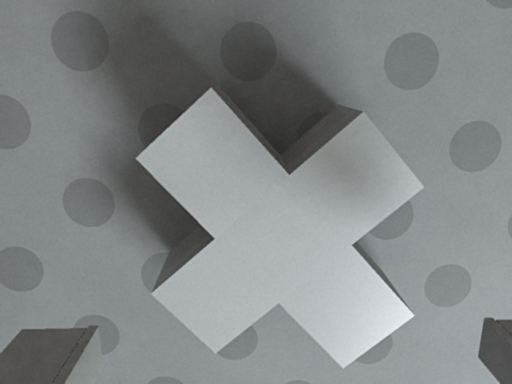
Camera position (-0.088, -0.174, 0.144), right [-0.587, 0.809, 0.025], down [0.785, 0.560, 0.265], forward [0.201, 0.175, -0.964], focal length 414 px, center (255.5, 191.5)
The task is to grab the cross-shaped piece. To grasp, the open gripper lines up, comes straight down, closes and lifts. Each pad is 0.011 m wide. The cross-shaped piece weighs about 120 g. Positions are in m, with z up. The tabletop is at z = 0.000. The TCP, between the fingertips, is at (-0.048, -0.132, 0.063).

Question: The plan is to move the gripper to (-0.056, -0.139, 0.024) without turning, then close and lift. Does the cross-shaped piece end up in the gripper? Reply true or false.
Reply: true

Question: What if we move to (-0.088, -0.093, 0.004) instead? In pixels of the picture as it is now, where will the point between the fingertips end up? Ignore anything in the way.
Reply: (429, 214)

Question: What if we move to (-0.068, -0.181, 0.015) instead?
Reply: (188, 119)
